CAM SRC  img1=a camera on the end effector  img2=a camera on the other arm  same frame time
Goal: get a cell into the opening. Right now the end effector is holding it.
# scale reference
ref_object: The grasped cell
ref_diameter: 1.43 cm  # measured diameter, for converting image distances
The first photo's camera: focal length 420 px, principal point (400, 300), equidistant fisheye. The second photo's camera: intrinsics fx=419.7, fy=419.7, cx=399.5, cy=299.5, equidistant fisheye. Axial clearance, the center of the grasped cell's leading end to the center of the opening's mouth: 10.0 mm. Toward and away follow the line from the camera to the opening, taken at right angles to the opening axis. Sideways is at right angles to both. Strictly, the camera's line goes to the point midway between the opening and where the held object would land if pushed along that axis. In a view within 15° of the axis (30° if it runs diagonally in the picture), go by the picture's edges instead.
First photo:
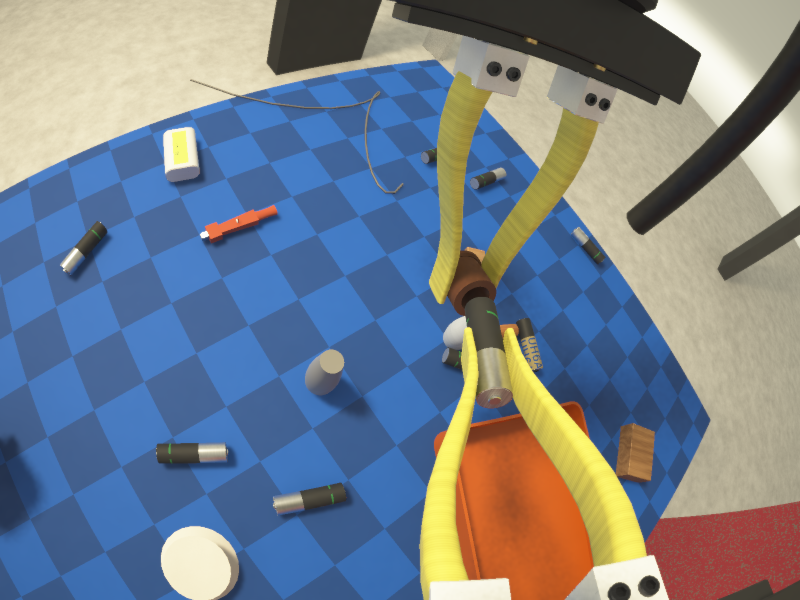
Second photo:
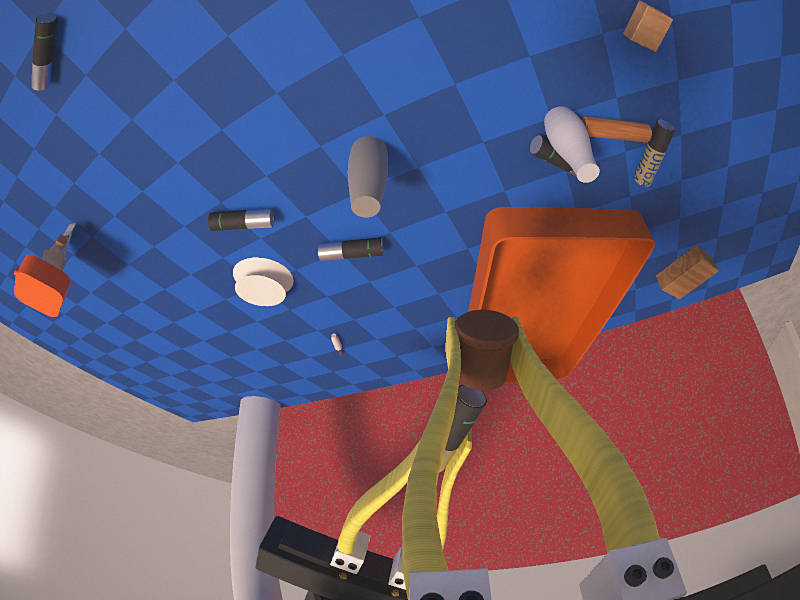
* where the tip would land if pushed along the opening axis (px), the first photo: (471, 294)
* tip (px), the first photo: (480, 308)
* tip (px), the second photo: (472, 395)
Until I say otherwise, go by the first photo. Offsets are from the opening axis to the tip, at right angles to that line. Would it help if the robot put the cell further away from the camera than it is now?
Yes
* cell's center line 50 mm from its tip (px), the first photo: (494, 398)
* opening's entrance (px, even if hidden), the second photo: (480, 373)
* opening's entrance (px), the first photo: (475, 298)
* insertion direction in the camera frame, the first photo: [-0.28, -0.63, 0.72]
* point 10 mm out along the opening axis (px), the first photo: (484, 312)
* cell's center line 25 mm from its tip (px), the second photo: (450, 431)
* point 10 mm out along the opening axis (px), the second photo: (478, 391)
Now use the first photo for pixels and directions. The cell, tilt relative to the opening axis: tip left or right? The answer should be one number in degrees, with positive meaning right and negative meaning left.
15
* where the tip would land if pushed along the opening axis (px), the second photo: (474, 377)
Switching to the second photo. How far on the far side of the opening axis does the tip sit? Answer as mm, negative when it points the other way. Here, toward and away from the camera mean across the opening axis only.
-3.5
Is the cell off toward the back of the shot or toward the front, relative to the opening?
Toward the front
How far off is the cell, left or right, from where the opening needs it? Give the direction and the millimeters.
2.5 mm left
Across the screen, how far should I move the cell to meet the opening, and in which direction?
2.5 mm to the right
